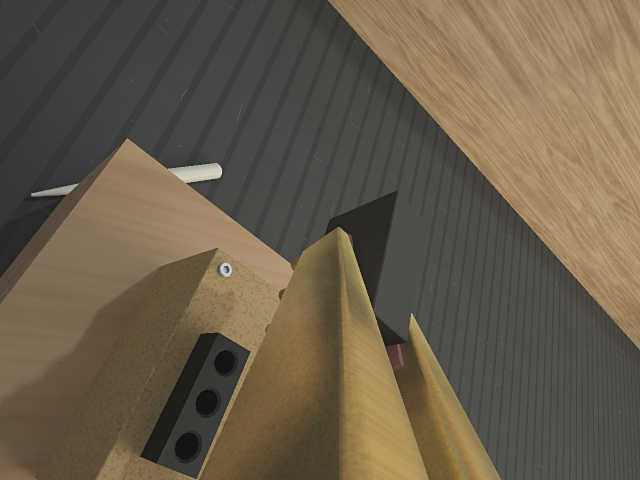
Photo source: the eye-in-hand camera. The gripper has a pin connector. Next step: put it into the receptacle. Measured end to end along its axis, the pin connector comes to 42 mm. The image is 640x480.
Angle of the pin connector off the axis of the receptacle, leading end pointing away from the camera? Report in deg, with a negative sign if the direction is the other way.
-4
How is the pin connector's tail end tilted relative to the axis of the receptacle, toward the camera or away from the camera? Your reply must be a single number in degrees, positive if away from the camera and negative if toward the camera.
4
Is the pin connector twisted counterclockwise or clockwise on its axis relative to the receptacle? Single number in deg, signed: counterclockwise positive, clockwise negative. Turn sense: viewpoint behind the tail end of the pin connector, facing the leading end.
-2
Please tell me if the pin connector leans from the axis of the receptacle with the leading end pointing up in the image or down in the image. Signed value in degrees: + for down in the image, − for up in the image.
7
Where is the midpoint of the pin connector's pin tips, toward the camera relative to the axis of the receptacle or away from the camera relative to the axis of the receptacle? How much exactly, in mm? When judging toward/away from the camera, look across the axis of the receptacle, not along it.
away, 17 mm
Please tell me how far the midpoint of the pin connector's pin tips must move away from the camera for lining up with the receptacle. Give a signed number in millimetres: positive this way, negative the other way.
-17
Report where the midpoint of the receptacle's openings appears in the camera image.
[208, 402]
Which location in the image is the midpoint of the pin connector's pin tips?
[284, 296]
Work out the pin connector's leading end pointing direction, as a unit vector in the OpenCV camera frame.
[-0.71, 0.29, 0.64]
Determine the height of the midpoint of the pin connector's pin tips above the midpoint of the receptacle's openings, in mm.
13 mm
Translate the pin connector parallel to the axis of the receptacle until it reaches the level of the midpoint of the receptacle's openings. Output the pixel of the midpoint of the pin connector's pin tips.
[259, 300]
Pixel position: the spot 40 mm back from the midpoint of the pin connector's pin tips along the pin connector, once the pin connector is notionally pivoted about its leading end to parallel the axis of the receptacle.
[389, 281]
